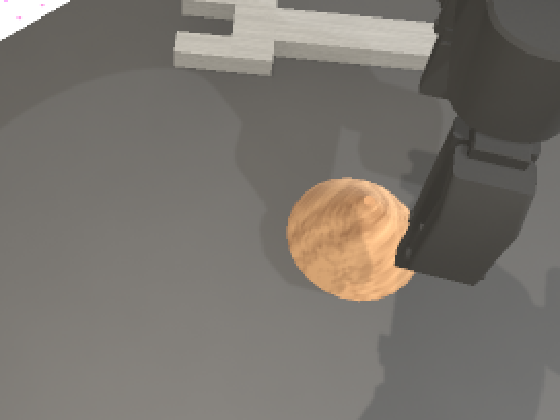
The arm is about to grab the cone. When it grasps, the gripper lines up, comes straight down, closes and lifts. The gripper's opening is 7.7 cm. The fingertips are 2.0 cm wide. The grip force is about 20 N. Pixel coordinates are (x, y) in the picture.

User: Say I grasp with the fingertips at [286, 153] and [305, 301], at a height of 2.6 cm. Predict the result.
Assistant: The fingers miss it, and close on air.
